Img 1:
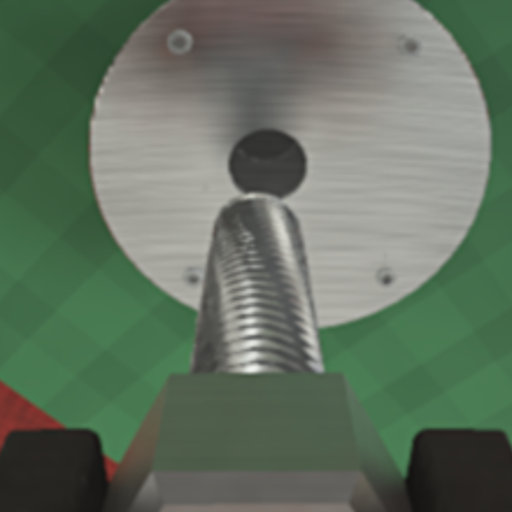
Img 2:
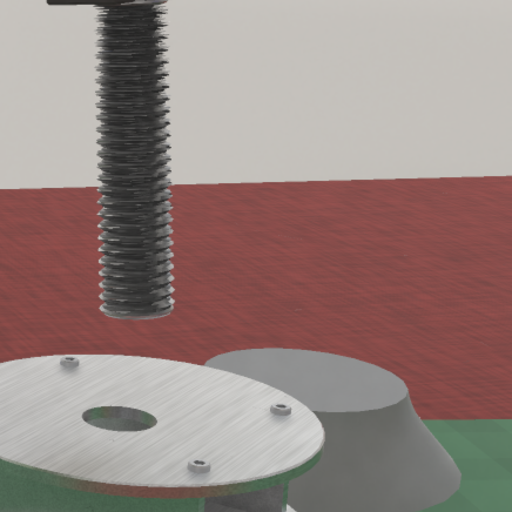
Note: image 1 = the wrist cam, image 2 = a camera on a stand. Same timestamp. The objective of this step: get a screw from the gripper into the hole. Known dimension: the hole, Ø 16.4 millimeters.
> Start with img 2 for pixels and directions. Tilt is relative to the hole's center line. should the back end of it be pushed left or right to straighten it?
right

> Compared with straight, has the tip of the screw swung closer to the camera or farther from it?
closer

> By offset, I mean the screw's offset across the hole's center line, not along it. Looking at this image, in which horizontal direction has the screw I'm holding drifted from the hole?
To the right.

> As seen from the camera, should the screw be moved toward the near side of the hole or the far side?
far
